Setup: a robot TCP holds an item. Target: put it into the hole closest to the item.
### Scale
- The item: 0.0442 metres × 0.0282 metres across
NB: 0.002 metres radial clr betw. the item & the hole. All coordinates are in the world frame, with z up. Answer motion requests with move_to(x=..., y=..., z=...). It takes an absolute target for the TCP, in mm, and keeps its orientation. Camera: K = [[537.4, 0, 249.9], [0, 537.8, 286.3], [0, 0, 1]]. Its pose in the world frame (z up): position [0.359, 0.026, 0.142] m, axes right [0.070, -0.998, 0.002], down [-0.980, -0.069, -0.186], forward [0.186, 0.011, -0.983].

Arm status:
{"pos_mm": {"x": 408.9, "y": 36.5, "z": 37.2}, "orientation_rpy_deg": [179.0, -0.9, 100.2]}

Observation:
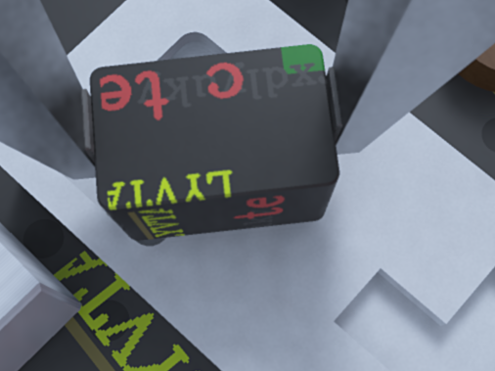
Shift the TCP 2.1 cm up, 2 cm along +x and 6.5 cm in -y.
move_to(x=428.9, y=-28.5, z=58.2)
